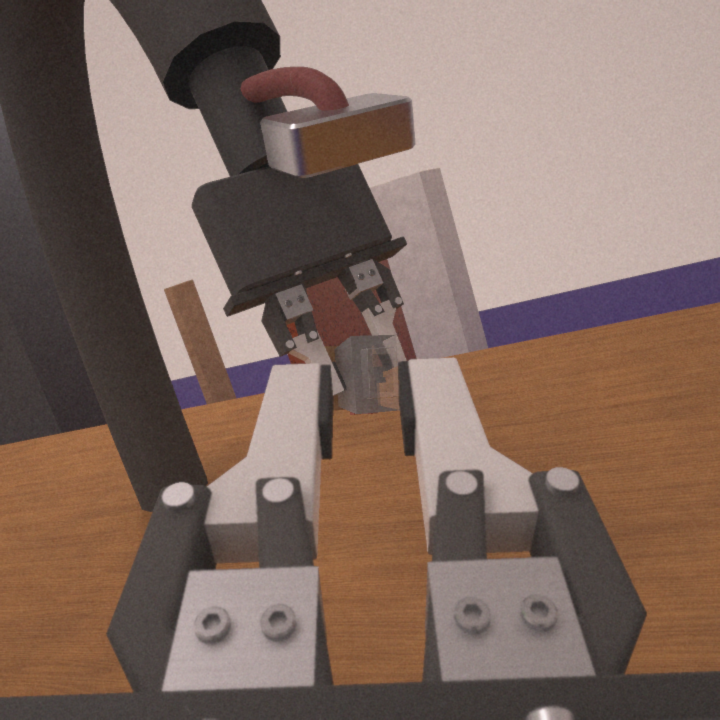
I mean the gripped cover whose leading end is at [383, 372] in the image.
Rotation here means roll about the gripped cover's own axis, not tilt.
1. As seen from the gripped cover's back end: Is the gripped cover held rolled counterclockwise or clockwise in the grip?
Counterclockwise

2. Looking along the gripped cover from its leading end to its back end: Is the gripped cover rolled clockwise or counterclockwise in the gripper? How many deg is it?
Clockwise, 19°
